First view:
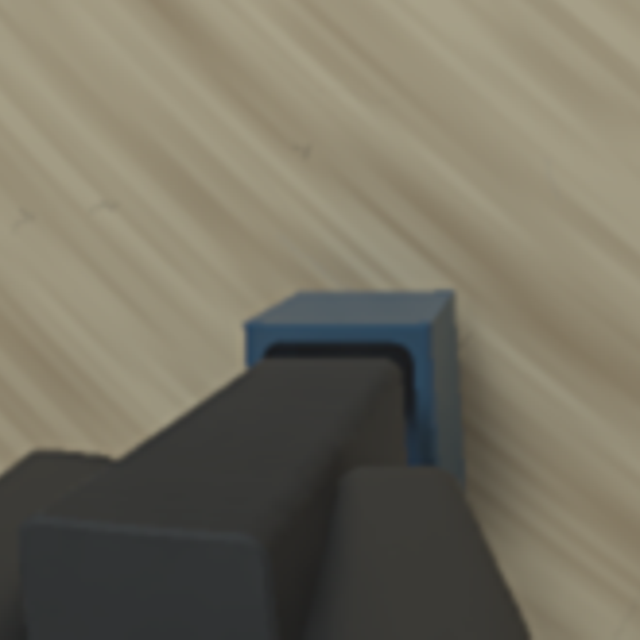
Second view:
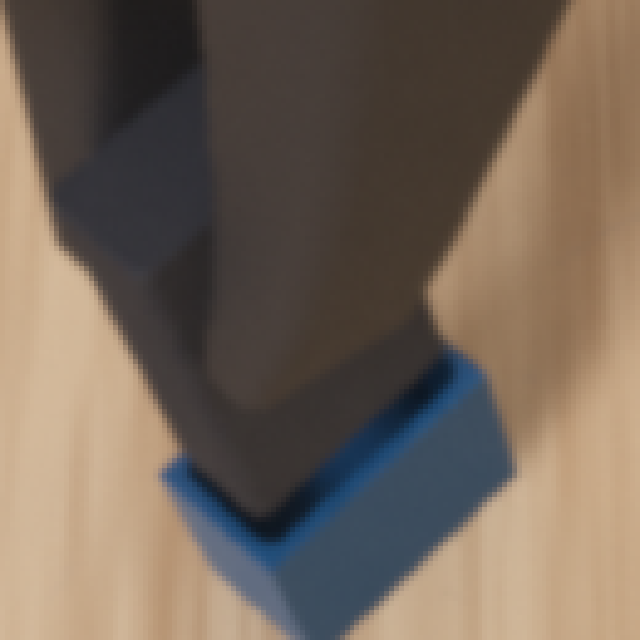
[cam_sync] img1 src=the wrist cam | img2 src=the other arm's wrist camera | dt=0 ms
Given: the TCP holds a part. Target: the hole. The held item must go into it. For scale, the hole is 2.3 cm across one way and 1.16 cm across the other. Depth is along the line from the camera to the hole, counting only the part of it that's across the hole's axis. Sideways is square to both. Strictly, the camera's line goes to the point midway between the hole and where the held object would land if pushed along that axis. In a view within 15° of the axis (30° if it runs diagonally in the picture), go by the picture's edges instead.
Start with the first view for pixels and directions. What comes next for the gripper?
It's lined up and straight, so slide it straight in.

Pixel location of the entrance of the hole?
[344, 484]

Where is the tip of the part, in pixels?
[335, 501]

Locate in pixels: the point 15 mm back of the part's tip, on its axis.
[292, 567]

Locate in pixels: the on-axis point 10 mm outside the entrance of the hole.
[320, 522]

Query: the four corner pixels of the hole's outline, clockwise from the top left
[260, 340], [413, 341], [431, 619], [280, 615]

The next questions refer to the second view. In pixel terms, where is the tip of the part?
[313, 397]

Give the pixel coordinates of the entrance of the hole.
[322, 421]

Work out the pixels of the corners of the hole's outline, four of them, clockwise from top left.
[178, 470], [373, 295], [464, 373], [270, 551]

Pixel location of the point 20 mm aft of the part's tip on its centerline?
[265, 283]

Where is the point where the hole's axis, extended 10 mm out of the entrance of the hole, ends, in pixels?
[300, 368]

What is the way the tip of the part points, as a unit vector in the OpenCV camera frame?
[-0.03, 0.42, 0.91]

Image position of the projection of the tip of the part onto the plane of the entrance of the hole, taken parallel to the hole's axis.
[323, 420]

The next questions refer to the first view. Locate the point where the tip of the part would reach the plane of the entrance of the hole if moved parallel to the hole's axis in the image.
[345, 485]

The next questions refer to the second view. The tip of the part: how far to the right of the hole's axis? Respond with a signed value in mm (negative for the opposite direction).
0.1

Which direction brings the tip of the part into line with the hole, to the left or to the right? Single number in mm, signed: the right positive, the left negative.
-0.1

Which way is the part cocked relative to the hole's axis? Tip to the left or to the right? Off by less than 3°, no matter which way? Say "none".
none
